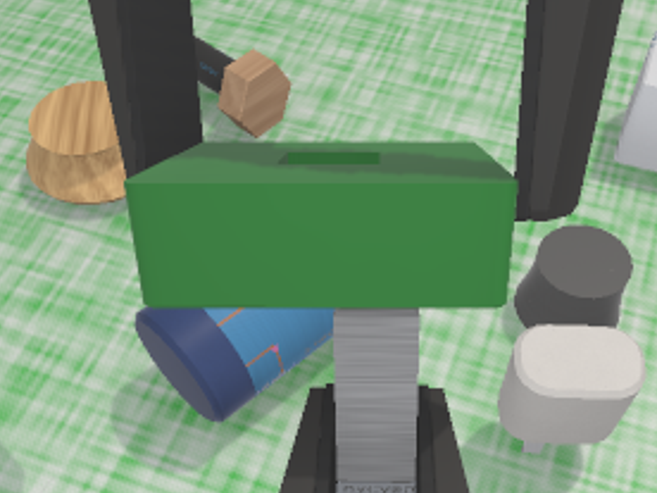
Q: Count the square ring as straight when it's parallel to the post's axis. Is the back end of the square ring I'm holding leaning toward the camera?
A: Yes.

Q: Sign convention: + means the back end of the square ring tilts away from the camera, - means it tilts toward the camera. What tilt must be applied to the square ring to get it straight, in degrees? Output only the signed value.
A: +3

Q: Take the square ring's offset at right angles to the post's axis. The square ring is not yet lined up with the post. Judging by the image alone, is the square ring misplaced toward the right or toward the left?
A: Toward the left

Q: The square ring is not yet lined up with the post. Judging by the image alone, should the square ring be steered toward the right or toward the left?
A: Toward the right

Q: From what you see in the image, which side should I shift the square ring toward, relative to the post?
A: The right
